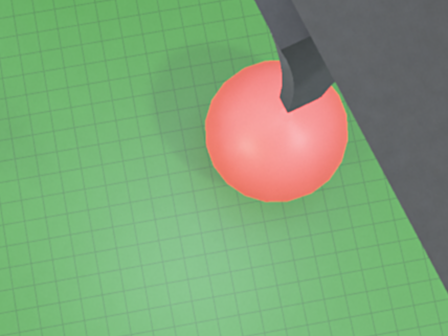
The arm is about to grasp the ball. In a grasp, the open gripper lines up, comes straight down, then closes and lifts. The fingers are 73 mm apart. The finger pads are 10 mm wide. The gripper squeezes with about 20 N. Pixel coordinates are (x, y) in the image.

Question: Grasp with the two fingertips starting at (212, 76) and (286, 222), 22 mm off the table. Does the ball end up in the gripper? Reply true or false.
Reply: true
